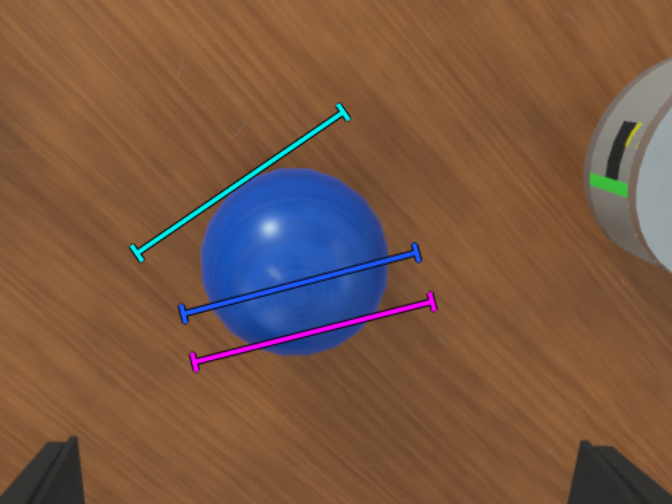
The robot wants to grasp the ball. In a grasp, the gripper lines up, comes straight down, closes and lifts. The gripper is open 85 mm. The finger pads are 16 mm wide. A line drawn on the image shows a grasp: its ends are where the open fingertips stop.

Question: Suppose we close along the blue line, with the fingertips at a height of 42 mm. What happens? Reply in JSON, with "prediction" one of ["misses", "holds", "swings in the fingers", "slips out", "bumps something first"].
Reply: {"prediction": "holds"}
